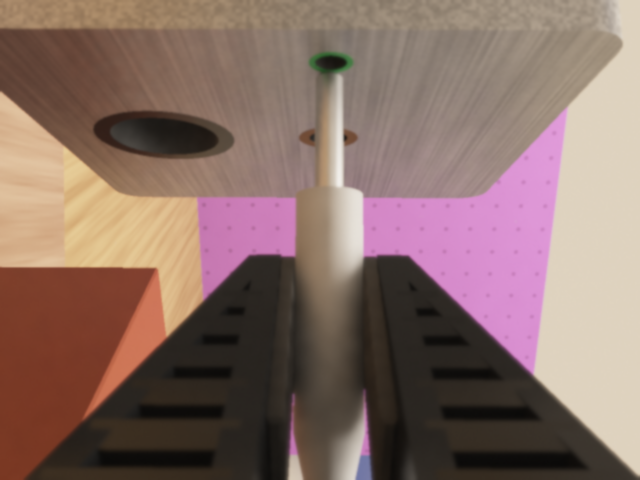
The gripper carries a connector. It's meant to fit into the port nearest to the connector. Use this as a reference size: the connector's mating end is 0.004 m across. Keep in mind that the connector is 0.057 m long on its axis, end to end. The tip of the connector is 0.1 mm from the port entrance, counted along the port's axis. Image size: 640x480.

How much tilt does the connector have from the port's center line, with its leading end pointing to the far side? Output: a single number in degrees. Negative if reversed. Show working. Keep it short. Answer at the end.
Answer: Leading end at [329, 75]
50 mm back along its center line: [328, 432]
If it were straight, that would be at [328, 432]
The difference has a component of 0.0 px to the far side
At about 0.76 px/mm, that's 0.0 / 0.76 = 0.0 mm
Its back end leans asin(0.0 / 50) = 0° that way
Answer: 0
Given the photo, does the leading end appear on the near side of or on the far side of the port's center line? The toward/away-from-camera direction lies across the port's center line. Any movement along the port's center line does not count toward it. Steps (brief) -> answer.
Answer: Leading end at [329, 75], port at [331, 62]
Gap along the axis ≈ 0.1 mm
Pushed straight in, it lands at [329, 74]
Its miss has a component of 11.8 px to the far side
Scale that way ≈ 3.18 px/mm
Offset = 11.8 / 3.18 = 3.7 mm
Answer: Far side
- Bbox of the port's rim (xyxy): [314, 54, 347, 70]
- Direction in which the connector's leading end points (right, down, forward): [0.00, -0.98, 0.19]
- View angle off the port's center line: 64 degrees
